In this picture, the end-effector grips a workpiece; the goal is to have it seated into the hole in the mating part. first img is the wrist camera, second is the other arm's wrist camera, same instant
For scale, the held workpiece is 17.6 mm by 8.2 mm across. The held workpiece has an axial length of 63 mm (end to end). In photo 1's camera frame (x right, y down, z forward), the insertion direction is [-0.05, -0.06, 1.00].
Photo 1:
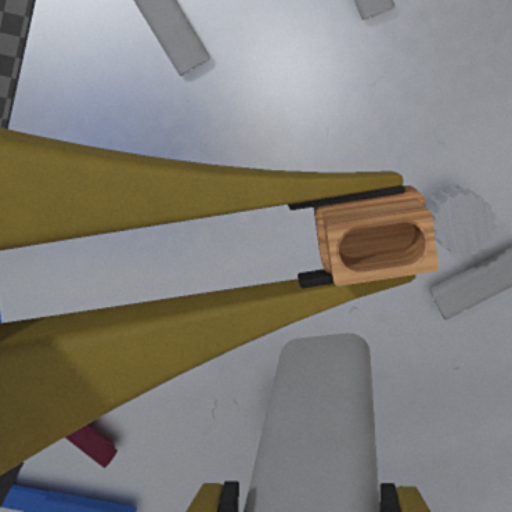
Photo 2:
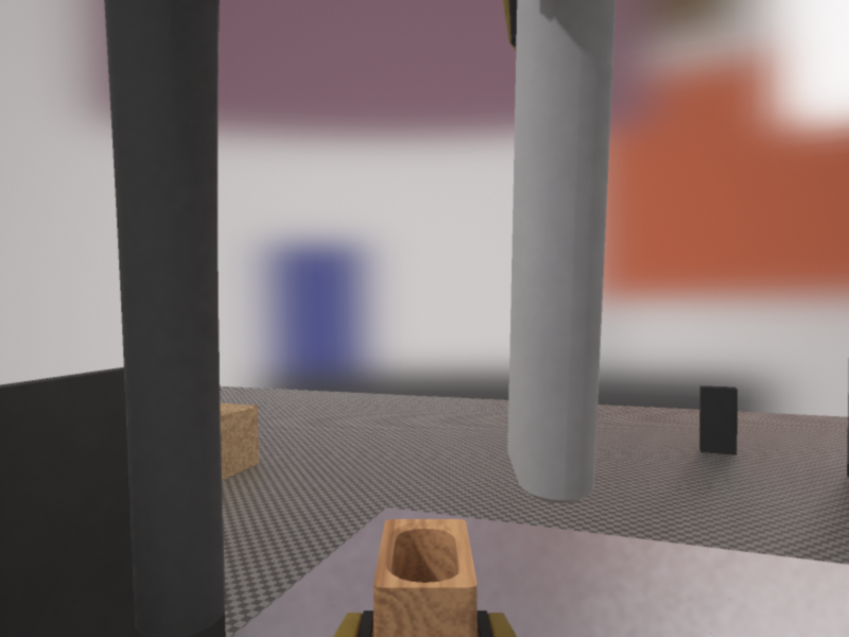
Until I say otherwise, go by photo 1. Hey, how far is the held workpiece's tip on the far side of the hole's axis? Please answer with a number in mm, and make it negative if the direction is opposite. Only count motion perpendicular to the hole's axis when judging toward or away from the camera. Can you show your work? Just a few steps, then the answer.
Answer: Photo 1: tip at (324, 354), hole at (383, 248)
Photo 2: tip at (547, 472), hole at (425, 548)
Let g be the gap along the axis, d the offset away from photo 1's camera, and s the offset to the right in photo 1
s ≈ -18.5 mm
In photo 1 it looks 11.7 mm out along the axis: 0.28 g + 0.94 d + 0.19 s = 11.7
In photo 2 it looks 8.6 mm out along the axis: 0.91 g + 0.08 d + 0.4 s = 8.6
Solving: g = 16.6 mm, d = 11.2 mm
Answer: 11.2
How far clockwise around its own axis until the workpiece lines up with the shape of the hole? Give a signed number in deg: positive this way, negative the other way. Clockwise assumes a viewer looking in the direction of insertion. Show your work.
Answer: Across its tip, its midline runs from (284, 359) to (366, 350)
Matched to the hole, that would run from (284, 359) to (366, 350)
So it's rolled about 0°
Answer: 0
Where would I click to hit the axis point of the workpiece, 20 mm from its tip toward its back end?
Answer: (320, 402)
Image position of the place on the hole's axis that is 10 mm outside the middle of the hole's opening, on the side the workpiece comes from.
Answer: (390, 260)
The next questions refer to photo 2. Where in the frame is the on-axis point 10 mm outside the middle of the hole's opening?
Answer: (425, 482)
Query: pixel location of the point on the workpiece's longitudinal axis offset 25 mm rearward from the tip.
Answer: (553, 263)
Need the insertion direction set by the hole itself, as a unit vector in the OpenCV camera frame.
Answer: [0.00, 1.00, 0.04]
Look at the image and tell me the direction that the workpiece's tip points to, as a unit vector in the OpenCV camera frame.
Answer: [0.00, 0.99, 0.15]
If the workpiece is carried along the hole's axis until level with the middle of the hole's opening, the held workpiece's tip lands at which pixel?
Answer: (545, 605)
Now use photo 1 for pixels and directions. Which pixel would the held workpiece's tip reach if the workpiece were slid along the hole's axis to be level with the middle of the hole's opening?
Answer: (319, 325)
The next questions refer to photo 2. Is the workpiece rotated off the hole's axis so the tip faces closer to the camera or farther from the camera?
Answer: Farther
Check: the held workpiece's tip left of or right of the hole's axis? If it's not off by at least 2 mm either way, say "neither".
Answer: Right
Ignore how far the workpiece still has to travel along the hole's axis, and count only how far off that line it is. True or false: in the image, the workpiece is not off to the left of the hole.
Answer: True
